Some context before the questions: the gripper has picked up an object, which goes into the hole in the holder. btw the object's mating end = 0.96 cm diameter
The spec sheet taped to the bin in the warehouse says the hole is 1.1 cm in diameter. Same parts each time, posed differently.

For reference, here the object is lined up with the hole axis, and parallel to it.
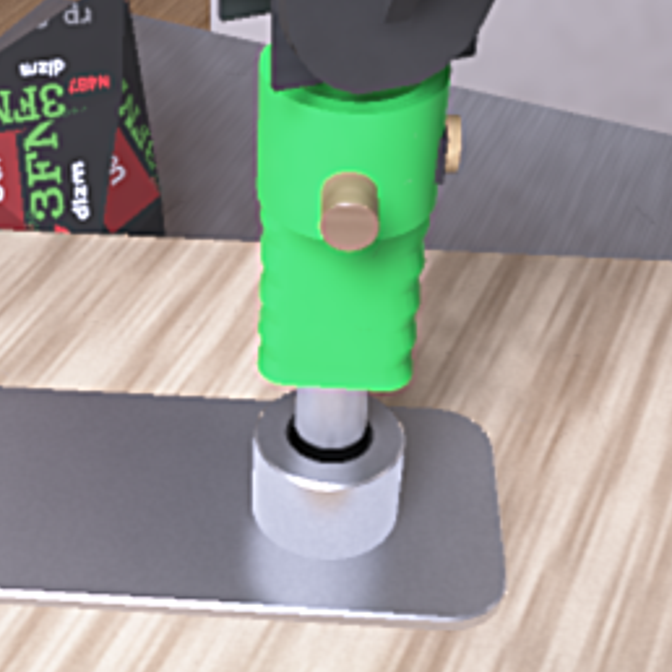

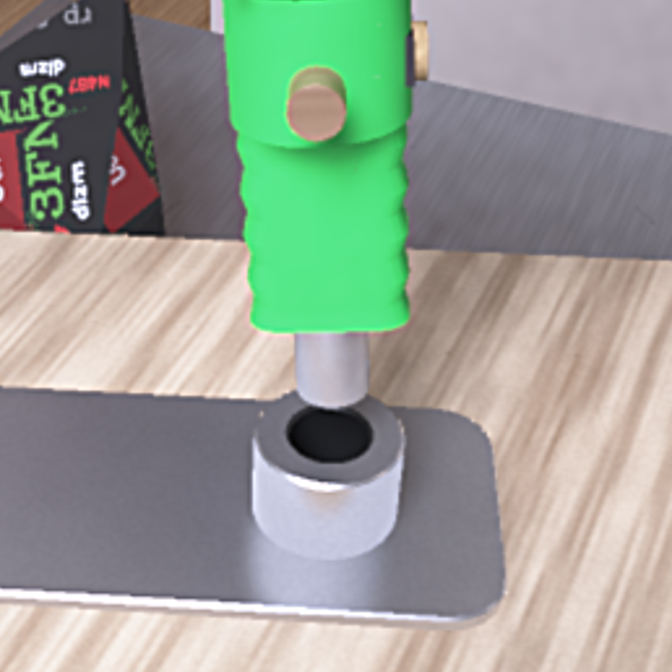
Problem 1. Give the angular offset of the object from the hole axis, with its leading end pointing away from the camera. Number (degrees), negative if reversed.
-9
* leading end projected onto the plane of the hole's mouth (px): (329, 444)

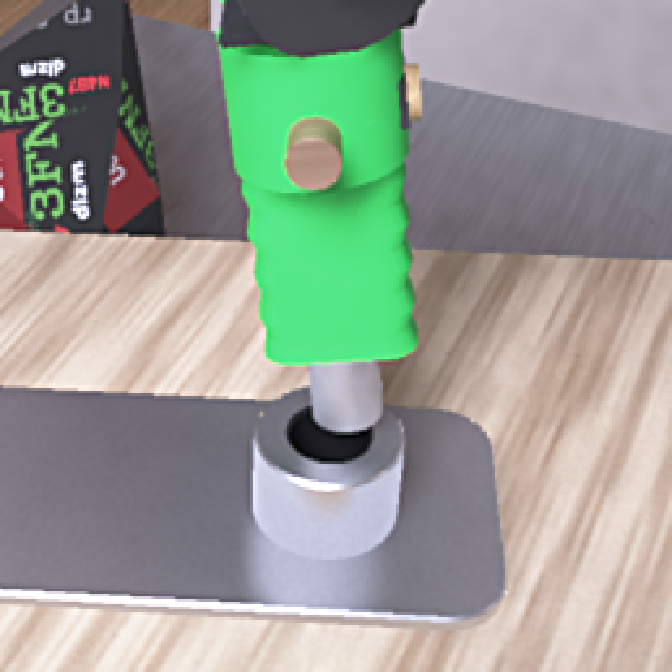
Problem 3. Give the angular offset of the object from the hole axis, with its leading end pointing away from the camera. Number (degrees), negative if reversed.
-8
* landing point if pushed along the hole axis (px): (346, 428)

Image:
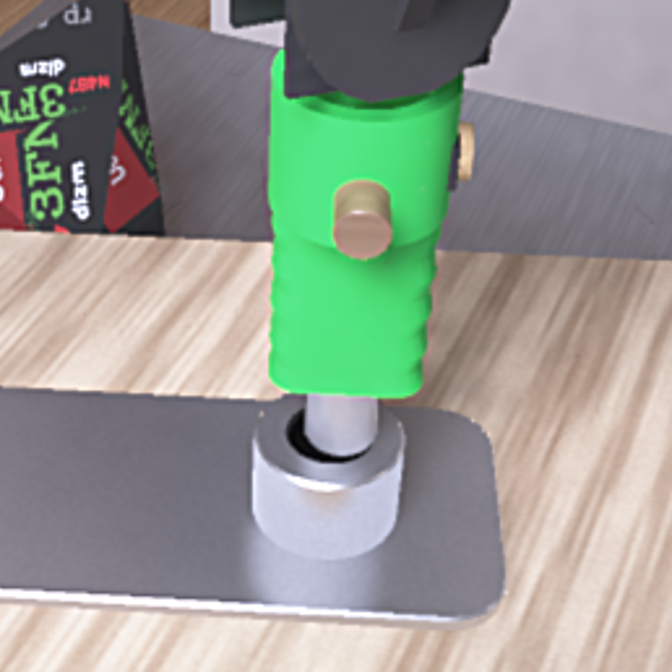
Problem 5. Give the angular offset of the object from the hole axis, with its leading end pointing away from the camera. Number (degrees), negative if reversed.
0
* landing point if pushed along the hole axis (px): (340, 437)

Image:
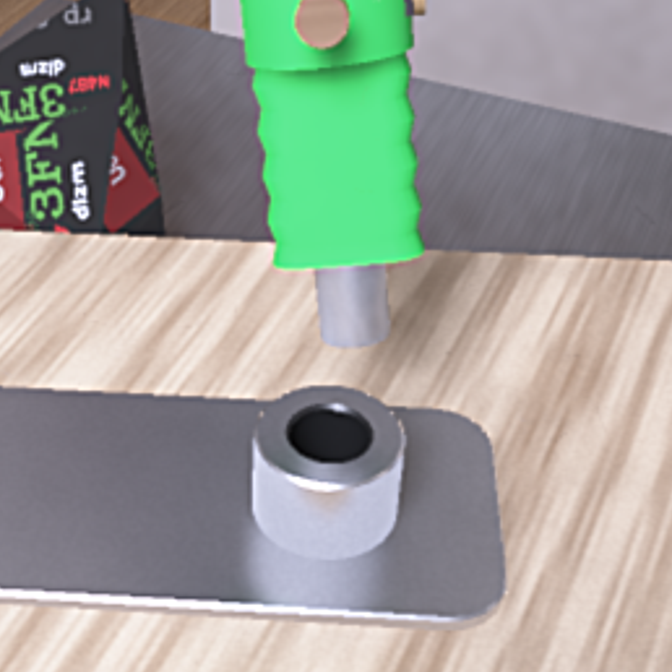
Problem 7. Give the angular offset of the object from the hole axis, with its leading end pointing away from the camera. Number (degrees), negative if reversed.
-20
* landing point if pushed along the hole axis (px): (351, 394)

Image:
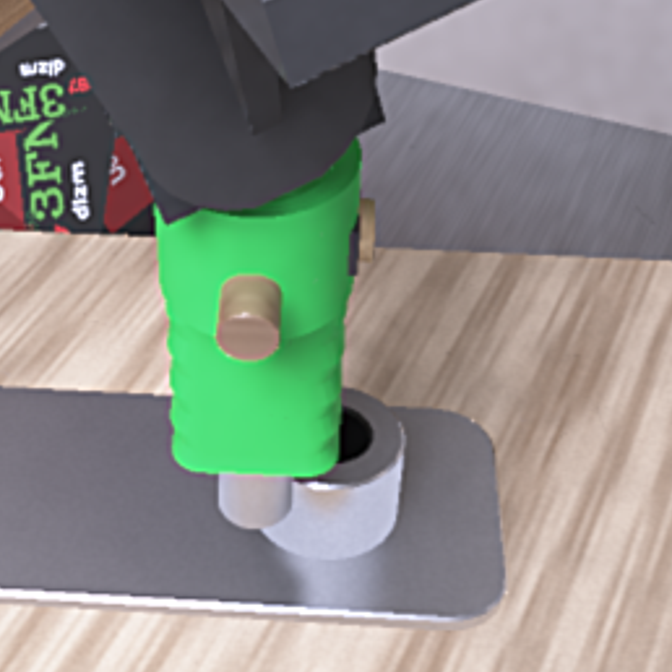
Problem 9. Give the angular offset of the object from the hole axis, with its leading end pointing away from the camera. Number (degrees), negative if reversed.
+4
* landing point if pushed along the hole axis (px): (255, 510)

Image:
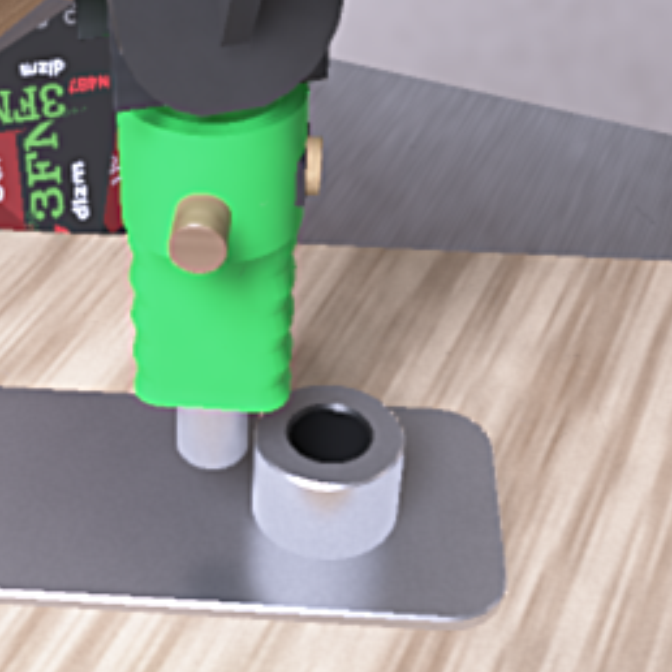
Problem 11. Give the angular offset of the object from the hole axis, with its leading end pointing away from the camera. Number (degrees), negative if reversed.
0
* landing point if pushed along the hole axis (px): (212, 447)

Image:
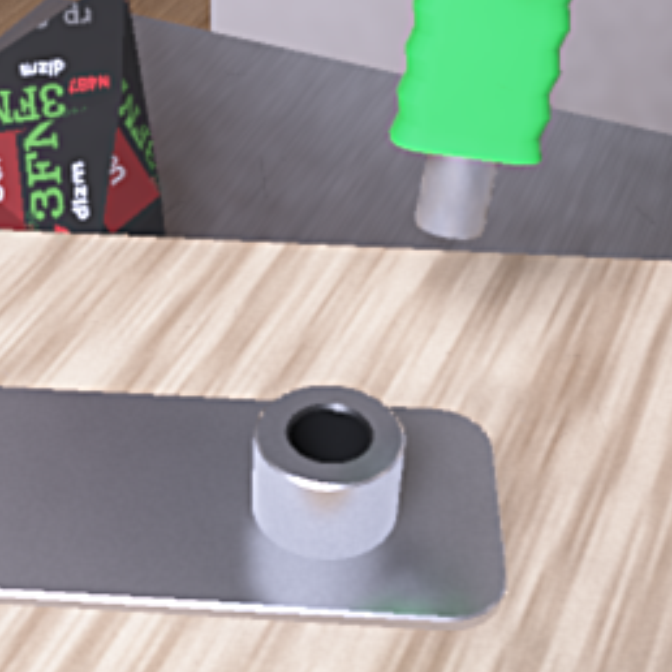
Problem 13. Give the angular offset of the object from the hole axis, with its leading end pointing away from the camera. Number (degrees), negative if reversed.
-15
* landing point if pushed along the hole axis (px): (434, 342)
